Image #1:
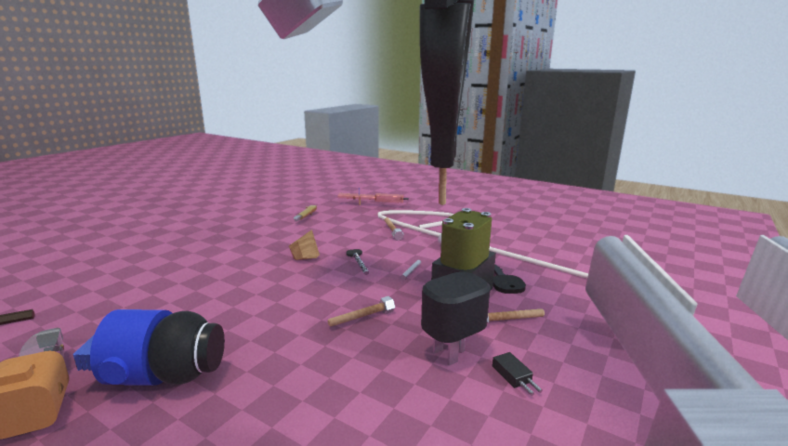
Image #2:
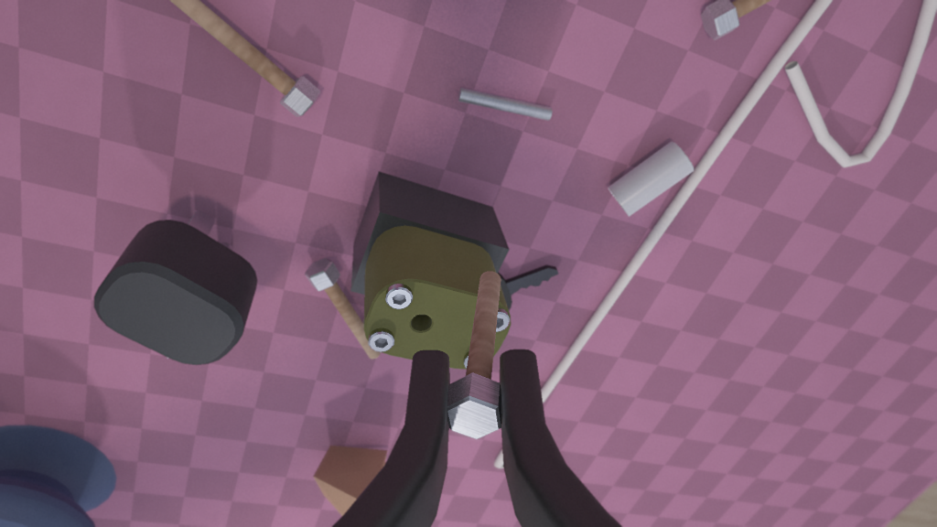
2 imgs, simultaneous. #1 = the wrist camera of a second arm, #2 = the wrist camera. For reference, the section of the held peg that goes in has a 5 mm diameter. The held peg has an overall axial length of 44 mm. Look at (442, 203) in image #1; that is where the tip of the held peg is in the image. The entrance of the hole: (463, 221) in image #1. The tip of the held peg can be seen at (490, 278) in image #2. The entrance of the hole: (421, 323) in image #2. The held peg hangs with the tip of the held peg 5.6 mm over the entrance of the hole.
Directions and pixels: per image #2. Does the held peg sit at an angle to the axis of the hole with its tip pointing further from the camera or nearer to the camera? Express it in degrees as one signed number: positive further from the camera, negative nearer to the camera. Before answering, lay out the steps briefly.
If it were straight, the held peg would be seen about 36° from end-on
It's seen about 34° from end-on
Its rear end leans 36 - 34 = 2° nearer to the camera, so its tip points further from the camera
Answer: 2
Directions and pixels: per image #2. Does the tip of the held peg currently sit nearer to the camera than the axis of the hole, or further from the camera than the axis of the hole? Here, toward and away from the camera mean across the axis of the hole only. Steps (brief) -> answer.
Image #2: tip at (490, 278), hole at (421, 323)
Image #1: tip at (442, 203), hole at (463, 221)
Let g be the gap along the axis, d the offset away from image #2's camera, and s the offset to the right in image #2
s ≈ 19.0 mm
In image #2 it looks -8.6 mm out along the axis: 0.62 g + 0.78 d - 0.08 s = -8.6
In image #1 it looks 11.2 mm out along the axis: 0.94 g + 0.03 d + 0.34 s = 11.2
Solving: g = 5.5 mm, d = -13.4 mm
Answer: nearer
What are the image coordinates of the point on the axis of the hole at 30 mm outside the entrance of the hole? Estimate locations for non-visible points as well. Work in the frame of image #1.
(466, 176)
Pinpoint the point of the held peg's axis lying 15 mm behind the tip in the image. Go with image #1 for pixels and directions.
(442, 184)
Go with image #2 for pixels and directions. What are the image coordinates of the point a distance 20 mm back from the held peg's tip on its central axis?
(484, 331)
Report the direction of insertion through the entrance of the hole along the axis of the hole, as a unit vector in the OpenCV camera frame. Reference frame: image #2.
[-0.15, -0.53, 0.84]
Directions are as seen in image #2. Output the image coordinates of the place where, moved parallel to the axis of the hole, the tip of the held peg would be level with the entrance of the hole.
(486, 265)
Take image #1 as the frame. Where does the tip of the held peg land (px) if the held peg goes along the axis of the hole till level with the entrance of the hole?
(441, 211)
